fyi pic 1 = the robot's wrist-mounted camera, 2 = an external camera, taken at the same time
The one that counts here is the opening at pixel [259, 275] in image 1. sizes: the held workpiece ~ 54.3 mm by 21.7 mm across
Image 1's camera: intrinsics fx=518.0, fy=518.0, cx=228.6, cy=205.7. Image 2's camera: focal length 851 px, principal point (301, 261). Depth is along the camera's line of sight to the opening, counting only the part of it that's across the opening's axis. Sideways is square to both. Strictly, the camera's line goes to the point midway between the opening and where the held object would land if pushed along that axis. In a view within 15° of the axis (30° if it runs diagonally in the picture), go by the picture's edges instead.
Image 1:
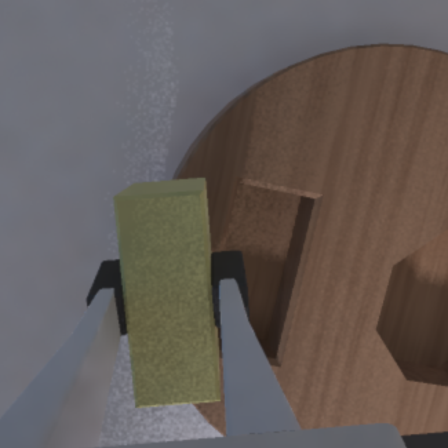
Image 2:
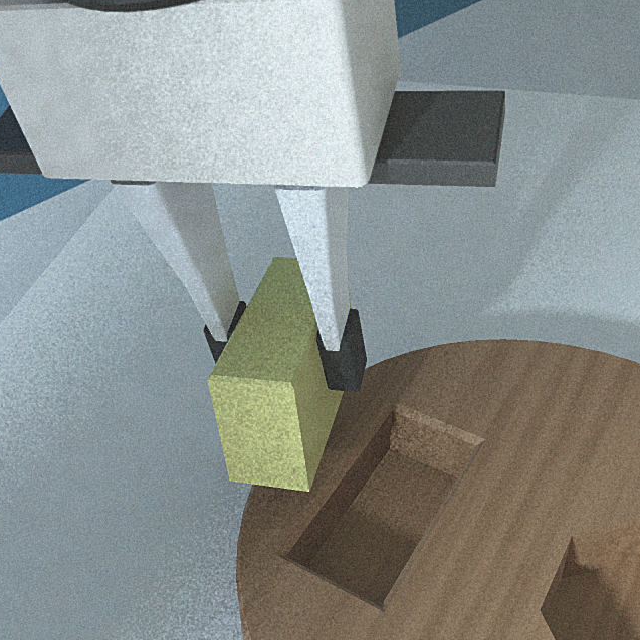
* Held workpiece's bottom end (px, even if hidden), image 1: (177, 265)
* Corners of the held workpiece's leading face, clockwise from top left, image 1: (138, 185), (202, 180), (215, 342), (154, 347)
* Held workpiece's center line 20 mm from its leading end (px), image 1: (173, 284)
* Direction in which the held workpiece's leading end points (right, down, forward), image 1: [-0.03, -0.14, 0.99]
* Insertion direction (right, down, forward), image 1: [-0.13, -0.16, 0.98]
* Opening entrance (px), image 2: (387, 493)
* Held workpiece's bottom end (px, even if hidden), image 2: (298, 416)
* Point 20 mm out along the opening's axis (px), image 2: (389, 443)
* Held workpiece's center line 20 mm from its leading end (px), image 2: (289, 361)
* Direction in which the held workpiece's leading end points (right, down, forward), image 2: [0.11, 0.84, 0.54]
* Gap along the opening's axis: 12.8 mm
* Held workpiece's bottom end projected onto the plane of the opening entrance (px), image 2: (299, 447)
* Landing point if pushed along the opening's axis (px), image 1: (176, 255)

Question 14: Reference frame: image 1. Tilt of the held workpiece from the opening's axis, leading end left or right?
Right

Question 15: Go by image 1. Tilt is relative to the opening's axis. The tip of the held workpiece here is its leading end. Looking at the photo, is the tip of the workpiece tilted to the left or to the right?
To the right.

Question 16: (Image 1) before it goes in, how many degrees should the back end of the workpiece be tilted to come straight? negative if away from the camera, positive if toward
-3°

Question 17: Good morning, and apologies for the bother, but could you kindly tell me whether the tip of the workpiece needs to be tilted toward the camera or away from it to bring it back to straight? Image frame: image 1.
Toward

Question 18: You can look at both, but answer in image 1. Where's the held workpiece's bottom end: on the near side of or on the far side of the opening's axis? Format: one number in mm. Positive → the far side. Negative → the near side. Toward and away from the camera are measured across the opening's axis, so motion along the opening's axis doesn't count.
-17.9

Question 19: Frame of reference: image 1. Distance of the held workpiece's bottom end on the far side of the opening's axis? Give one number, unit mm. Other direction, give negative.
-17.9

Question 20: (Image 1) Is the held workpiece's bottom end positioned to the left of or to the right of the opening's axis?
Left

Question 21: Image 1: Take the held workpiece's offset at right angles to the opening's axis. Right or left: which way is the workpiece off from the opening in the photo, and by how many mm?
Left, 23.7 mm

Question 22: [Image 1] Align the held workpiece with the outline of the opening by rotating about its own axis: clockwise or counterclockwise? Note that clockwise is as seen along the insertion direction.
Clockwise
